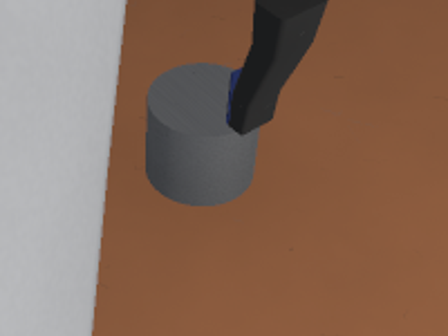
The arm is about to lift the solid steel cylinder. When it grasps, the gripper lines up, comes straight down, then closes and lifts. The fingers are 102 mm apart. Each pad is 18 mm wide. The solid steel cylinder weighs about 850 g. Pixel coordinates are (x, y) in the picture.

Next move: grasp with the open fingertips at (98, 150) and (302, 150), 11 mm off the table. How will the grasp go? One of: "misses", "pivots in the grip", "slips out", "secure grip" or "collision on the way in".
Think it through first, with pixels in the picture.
Way in: clear.
The fingers overlap it by 35 mm from their tips.
Width at the pads: 54 mm
Once gripped, the pads press on it head-on.
Weight: about 850 g
Center of mass: (201, 134), 1 mm horizontally from the middle of where it's gripped
The pads can hold that.
Answer: secure grip
